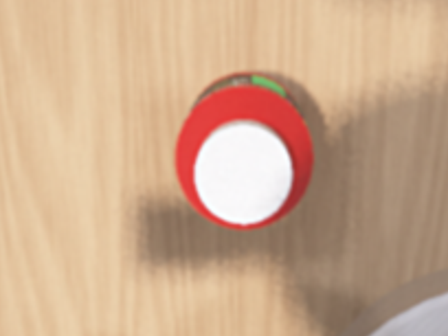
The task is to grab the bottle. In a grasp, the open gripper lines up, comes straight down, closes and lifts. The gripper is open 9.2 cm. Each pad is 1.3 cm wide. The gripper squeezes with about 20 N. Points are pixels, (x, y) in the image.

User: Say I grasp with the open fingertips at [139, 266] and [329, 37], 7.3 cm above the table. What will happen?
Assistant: It's held firmly, and lifts cleanly.
